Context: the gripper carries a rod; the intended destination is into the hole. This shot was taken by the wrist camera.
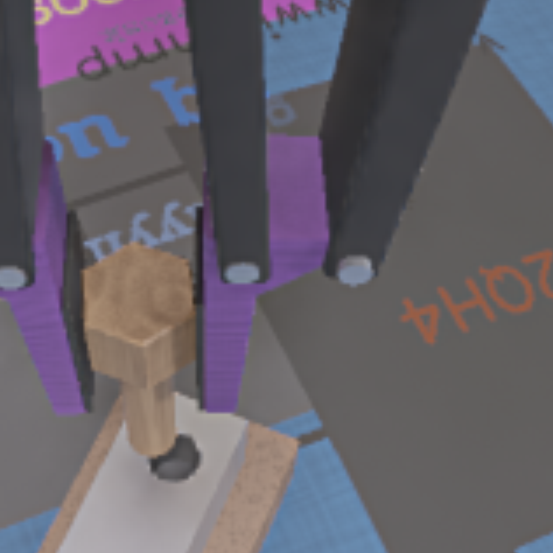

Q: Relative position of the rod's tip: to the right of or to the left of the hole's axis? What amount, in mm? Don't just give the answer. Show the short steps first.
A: Tip at [152, 434], hole at [173, 456]
Gap along the axis ≈ 8.0 mm
Pushed straight in, it lands at [153, 451]
Its miss has a component of 19.0 px left
Scale that way ≈ 4.79 px/mm
Offset = 19.0 / 4.79 = 4.0 mm
Answer: Left, 4.0 mm
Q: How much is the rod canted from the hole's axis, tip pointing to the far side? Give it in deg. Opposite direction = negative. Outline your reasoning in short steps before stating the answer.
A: If it were straight, the rod would be seen about 26° from end-on
It's seen about 27° from end-on
Its tail end leans 27 - 26 = 1° to the far side, so its tip points to the near side
Answer: -1
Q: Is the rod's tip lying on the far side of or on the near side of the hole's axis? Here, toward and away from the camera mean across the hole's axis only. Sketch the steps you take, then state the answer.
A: Tip at [152, 434], hole at [173, 456]
Gap along the axis ≈ 8.0 mm
Pushed straight in, it lands at [153, 451]
Its miss has a component of 6.6 px to the far side
Scale that way ≈ 4.36 px/mm
Offset = 6.6 / 4.36 = 1.5 mm
Answer: Far side
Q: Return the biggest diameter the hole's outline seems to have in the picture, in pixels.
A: 53 px
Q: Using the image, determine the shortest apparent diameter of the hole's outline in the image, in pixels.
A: 48 px
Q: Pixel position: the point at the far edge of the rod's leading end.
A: [150, 413]
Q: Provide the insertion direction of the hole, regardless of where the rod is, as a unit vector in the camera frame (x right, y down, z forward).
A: [0.02, 0.36, 0.93]
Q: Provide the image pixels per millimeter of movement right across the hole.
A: 4.8
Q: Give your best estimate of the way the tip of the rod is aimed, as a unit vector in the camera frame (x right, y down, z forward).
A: [0.02, 0.38, 0.93]
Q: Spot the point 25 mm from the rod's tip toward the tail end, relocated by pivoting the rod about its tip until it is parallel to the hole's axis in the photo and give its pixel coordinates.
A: [145, 375]
